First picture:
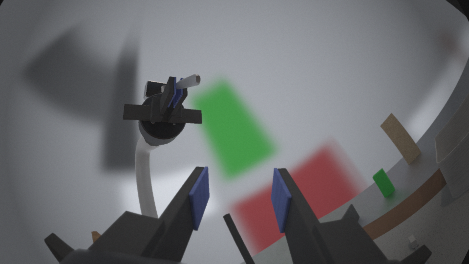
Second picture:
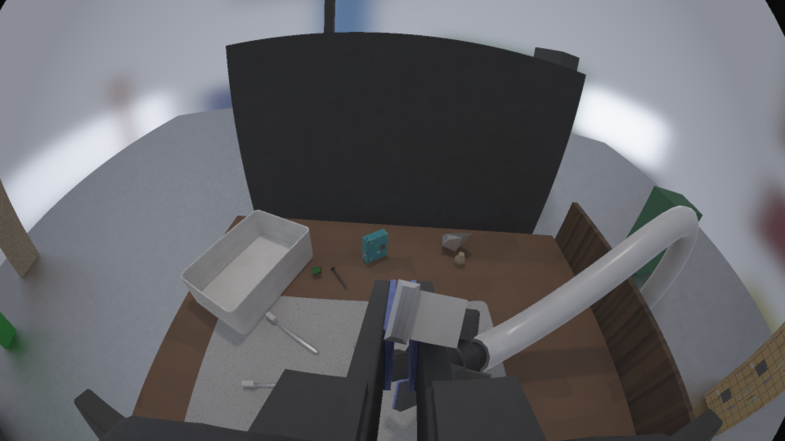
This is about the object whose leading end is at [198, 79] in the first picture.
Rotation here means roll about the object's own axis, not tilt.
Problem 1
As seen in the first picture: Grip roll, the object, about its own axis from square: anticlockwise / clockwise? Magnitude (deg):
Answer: Anticlockwise, 12°
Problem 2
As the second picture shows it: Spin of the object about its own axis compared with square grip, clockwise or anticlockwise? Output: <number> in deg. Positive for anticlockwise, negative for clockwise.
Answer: -12
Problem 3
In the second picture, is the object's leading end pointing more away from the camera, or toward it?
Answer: Away
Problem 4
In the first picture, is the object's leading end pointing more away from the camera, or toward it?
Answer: Toward
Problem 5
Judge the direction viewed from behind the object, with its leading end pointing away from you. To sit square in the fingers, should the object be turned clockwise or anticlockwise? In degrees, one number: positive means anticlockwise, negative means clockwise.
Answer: 12
